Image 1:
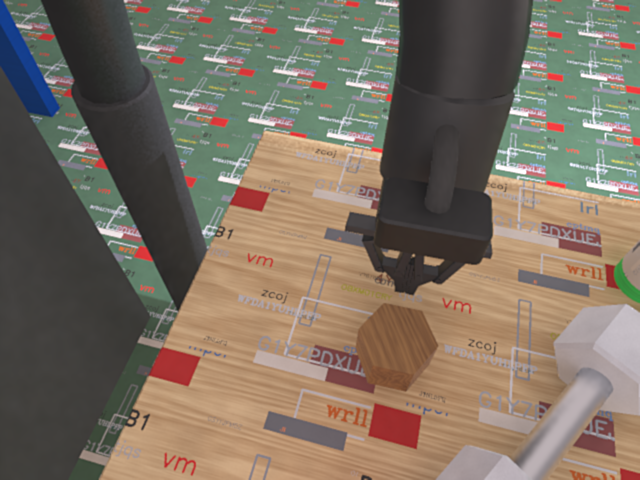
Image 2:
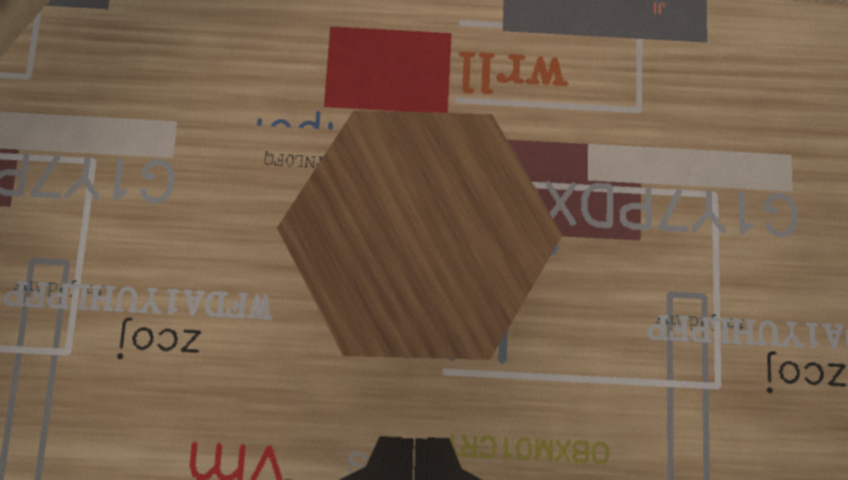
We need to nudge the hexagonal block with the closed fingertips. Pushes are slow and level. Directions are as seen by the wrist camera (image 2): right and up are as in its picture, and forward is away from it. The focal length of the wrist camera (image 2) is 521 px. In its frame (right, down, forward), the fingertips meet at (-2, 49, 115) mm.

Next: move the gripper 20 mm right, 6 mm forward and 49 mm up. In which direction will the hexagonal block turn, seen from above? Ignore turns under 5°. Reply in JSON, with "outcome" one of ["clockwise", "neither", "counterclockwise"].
{"outcome": "counterclockwise"}
